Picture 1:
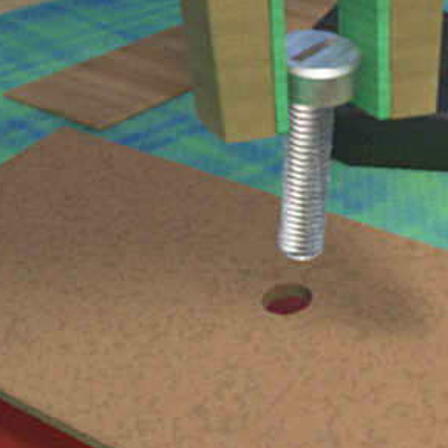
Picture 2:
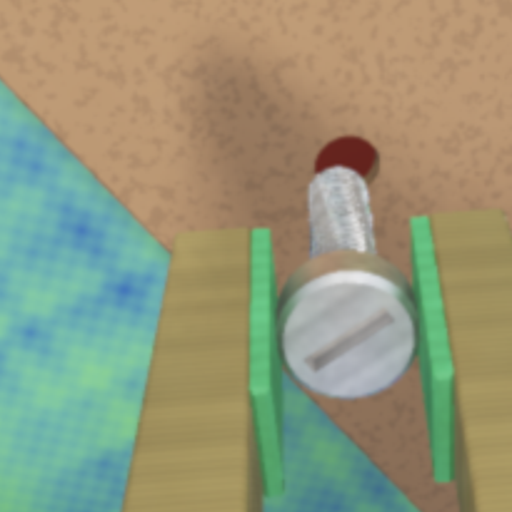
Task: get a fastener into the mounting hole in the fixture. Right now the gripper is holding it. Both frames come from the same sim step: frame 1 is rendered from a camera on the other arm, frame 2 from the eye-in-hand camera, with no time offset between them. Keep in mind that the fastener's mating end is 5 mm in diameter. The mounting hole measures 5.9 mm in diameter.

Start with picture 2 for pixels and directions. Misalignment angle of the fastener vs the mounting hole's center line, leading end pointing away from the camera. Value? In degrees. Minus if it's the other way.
6
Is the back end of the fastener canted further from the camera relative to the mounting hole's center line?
No
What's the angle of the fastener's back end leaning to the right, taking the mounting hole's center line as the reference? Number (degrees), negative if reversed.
-6
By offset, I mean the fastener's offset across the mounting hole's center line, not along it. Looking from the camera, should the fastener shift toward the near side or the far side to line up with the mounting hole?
Far side
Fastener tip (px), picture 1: (300, 248)
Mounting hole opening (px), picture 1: (286, 298)
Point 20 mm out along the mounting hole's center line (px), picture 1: (266, 147)
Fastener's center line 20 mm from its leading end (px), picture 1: (312, 87)
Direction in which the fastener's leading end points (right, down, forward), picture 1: [-0.07, 0.79, 0.61]
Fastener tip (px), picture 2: (338, 193)
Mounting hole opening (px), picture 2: (347, 165)
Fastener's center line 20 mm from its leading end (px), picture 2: (346, 309)
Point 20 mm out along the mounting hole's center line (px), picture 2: (394, 281)
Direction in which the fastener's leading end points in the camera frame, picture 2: [-0.07, -0.36, 0.93]
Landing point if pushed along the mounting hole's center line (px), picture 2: (324, 156)
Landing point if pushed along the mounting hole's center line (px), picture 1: (306, 299)
